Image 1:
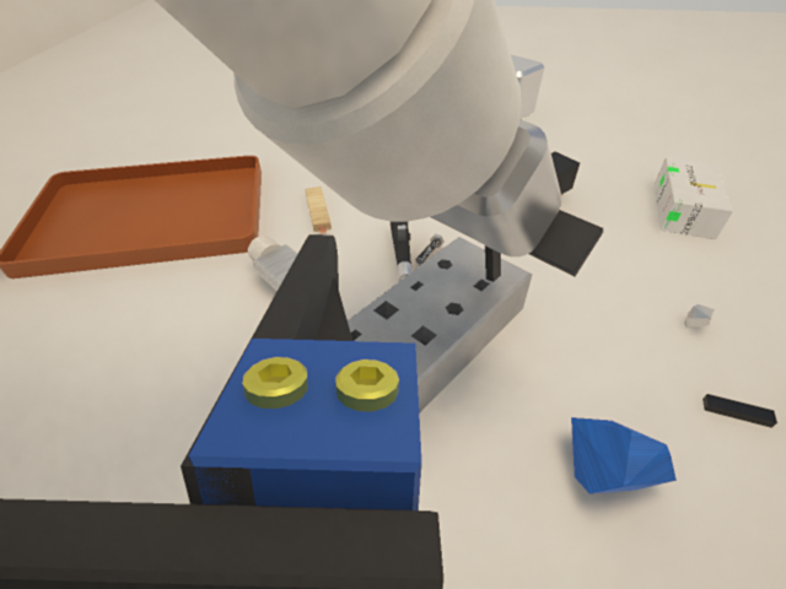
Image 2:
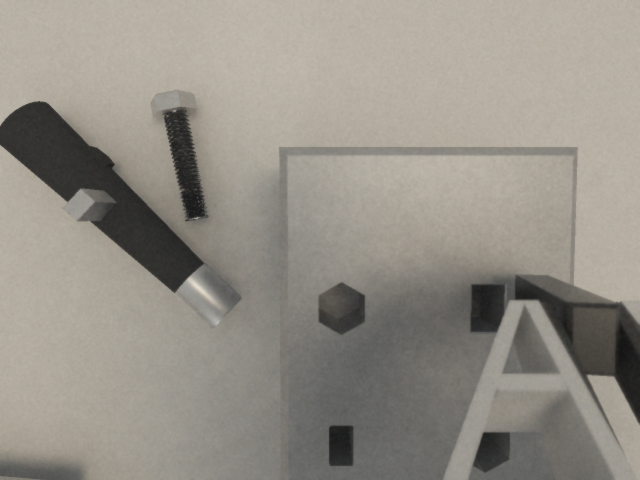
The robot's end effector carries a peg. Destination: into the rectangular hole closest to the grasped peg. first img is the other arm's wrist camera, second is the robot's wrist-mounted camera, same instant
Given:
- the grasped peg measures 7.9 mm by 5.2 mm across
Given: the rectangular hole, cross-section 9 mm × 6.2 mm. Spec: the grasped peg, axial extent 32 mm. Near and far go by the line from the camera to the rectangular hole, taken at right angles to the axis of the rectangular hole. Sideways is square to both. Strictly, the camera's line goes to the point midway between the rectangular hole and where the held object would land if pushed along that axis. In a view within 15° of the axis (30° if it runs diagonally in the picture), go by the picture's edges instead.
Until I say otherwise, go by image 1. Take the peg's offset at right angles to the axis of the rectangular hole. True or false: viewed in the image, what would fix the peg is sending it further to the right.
False
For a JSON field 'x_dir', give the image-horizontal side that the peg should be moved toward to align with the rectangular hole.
left
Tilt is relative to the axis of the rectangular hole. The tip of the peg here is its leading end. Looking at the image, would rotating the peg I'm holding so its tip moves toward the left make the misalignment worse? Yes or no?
No
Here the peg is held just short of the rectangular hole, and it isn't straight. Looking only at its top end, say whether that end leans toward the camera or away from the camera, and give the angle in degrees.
Away from the camera, 7°
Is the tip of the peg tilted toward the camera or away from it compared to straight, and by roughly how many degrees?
Toward the camera, 7°
